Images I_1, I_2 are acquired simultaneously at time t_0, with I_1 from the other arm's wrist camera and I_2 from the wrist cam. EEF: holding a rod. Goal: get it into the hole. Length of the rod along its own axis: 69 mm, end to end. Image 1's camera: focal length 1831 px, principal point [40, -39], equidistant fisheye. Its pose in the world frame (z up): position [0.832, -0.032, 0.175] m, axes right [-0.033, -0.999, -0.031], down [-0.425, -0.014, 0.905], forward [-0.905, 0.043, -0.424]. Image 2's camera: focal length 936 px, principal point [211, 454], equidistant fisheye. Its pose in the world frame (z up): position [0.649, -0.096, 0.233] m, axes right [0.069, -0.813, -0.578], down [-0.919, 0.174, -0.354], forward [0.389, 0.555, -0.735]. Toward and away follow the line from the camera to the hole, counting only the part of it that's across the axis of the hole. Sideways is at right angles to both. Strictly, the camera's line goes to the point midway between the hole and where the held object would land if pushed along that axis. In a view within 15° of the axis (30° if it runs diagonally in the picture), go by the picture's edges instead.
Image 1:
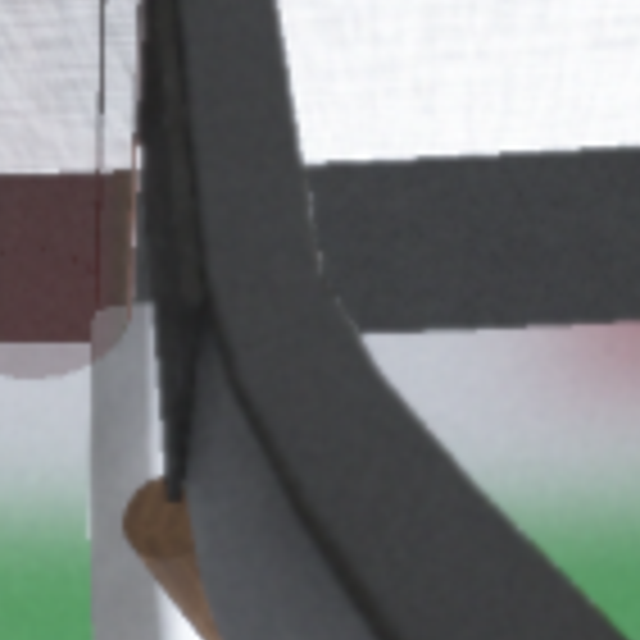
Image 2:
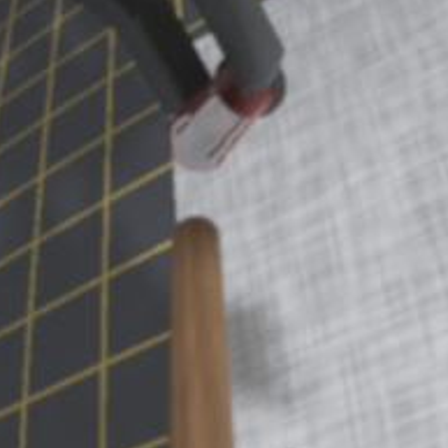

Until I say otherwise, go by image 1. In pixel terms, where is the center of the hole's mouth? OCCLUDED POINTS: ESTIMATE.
[31, 302]

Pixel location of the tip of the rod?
[168, 516]

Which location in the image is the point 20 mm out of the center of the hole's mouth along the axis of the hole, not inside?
[34, 534]

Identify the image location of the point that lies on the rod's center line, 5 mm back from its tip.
[191, 549]

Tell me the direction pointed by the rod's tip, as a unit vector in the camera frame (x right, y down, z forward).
[-0.35, -0.66, -0.66]

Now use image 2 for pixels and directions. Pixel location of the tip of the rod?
[196, 236]

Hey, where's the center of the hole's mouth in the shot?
[195, 142]

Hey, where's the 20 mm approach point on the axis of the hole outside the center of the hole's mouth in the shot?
[142, 201]

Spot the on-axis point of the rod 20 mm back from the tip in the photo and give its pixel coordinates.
[198, 322]

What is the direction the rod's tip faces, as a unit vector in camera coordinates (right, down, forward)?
[-0.02, -0.66, 0.75]

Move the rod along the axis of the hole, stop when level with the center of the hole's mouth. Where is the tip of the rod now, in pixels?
[256, 155]

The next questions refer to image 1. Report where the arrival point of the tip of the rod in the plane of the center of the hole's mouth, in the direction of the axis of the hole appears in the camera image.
[190, 227]

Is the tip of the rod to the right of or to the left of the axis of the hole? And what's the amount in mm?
8 mm right

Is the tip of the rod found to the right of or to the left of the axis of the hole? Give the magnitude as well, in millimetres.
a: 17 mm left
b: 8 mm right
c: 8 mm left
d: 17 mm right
b

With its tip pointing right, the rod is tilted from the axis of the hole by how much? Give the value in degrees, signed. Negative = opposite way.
-19

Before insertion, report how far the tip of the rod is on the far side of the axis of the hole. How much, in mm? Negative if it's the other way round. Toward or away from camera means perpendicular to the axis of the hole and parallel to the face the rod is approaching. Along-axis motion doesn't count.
5

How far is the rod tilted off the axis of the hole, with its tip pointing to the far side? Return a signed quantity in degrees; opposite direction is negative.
-9
